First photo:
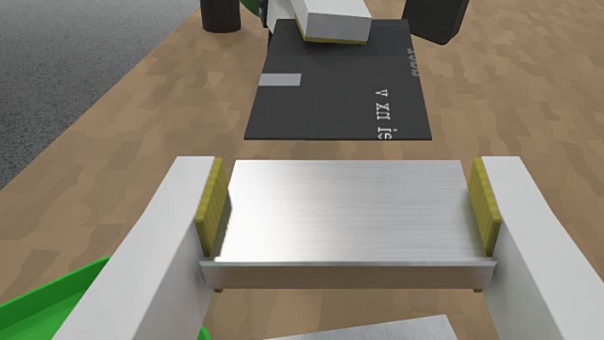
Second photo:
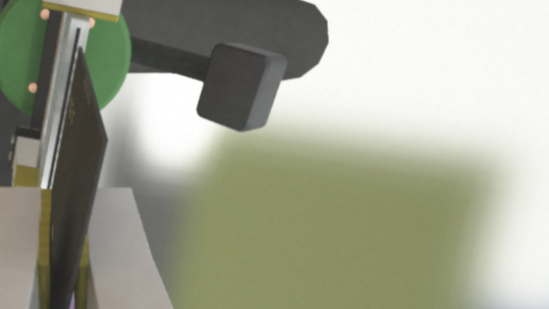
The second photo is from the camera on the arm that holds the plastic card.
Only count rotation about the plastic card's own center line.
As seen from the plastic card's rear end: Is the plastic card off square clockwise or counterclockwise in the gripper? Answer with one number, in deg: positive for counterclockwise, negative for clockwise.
-10.3
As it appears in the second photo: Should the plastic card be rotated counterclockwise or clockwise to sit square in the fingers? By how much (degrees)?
Counterclockwise, 10.3°
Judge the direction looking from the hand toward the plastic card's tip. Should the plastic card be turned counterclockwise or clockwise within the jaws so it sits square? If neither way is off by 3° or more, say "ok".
Counterclockwise
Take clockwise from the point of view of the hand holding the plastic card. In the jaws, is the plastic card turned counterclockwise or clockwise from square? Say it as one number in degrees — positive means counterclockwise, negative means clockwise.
-10.3
